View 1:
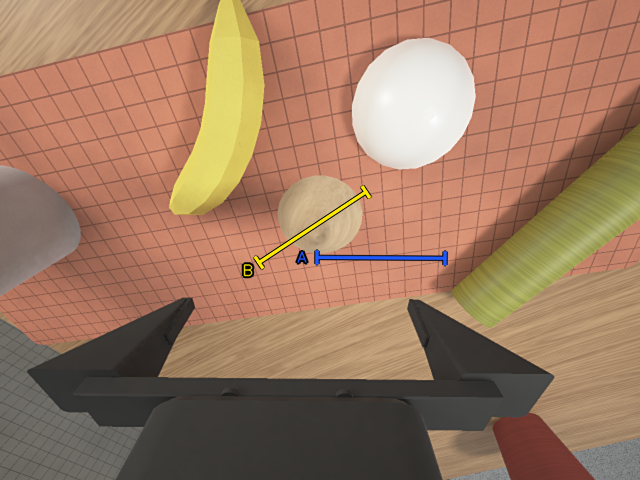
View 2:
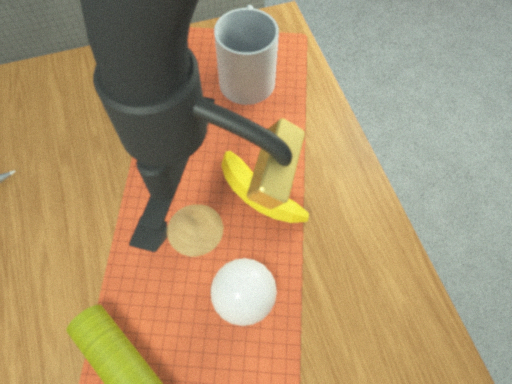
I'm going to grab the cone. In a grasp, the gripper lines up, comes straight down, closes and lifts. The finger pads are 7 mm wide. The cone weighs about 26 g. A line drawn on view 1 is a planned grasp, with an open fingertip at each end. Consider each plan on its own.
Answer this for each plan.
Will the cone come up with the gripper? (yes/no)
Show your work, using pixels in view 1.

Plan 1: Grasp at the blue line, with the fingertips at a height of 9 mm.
Open fingertips: (316, 257) and (445, 258)
Way in: clear.
Between the pads: nothing. They close 3 mm to the side of it.
Answer: no

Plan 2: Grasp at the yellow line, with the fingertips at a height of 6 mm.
Open fingertips: (259, 262) and (365, 191)
Way in: clear.
The fingers overlap it by 28 mm from their tips.
They meet a corner or a slope.
That's too steep for friction to hold.
Answer: no
